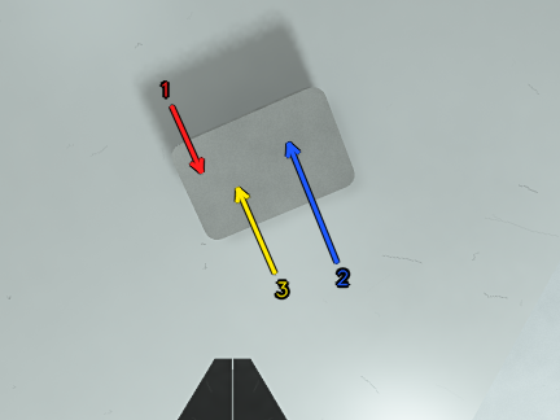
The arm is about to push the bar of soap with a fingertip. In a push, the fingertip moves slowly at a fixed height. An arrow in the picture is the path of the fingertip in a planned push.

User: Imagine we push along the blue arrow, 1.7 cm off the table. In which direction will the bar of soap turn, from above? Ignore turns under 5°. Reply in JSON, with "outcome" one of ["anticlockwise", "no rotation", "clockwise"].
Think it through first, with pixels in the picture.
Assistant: The push goes from (336, 261) to (289, 144).
In the picture, it goes mostly up.
The center of mass is at (262, 162).
The push's line passes right of the center of mass.
Pushing up, right of the center of mass, turns it counterclockwise.
Answer: {"outcome": "anticlockwise"}
